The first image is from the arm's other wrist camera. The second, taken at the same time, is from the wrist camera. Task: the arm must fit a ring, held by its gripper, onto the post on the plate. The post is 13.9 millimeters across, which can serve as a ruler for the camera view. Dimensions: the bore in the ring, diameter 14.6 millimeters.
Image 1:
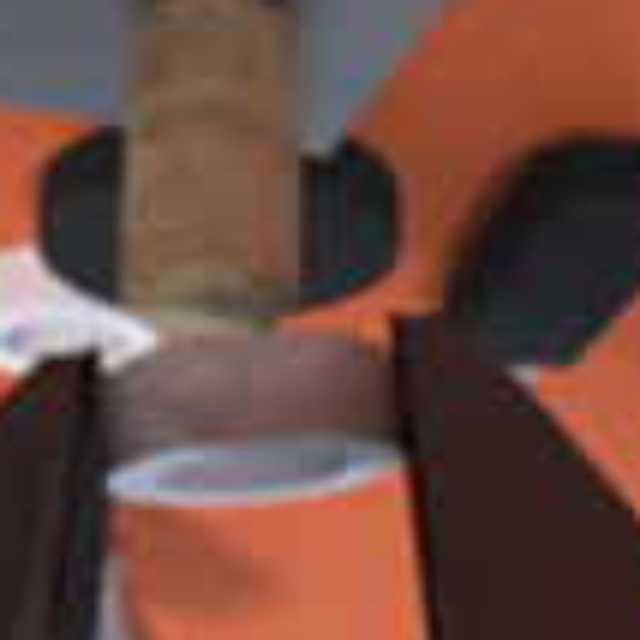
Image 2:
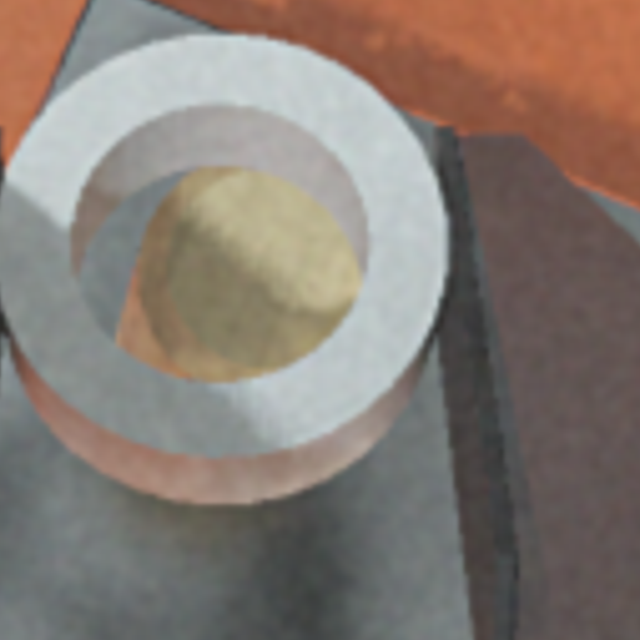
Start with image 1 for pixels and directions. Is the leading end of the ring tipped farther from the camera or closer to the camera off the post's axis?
closer

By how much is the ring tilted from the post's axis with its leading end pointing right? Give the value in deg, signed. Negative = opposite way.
-6

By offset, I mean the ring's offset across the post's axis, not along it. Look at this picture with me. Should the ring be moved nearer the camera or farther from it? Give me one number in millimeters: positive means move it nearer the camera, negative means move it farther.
-3.4 mm

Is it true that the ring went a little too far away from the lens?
No
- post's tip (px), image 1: (209, 316)
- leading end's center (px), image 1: (245, 370)
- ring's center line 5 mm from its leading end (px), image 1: (251, 434)
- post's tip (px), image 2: (269, 268)
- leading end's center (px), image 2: (219, 297)
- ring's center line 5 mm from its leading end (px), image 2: (219, 262)
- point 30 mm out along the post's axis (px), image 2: (341, 101)
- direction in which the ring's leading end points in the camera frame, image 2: [0.00, 0.36, 0.93]
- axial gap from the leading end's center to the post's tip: 5.7 mm
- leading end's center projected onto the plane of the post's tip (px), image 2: (209, 323)
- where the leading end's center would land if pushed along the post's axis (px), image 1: (246, 300)
